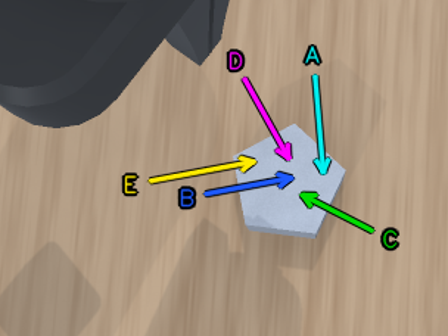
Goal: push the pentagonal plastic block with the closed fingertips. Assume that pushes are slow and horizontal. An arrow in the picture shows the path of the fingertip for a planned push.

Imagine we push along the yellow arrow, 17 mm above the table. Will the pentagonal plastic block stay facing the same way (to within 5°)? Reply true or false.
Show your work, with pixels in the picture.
The push goes from [150, 180] to [253, 161].
In the picture, it goes mostly right.
The center of mass is at [287, 185].
The push's line passes above the center of mass.
Pushing right, above the center of mass, turns it clockwise.
Answer: false
